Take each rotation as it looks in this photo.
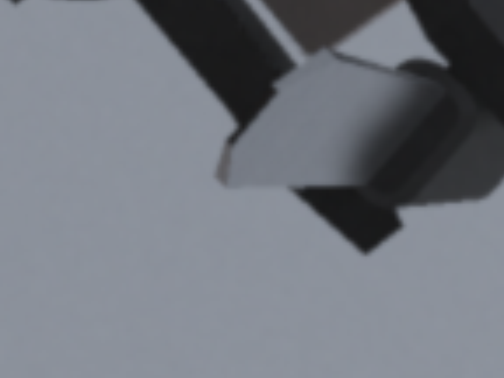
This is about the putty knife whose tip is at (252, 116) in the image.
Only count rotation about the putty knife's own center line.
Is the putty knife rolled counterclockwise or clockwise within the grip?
Counterclockwise
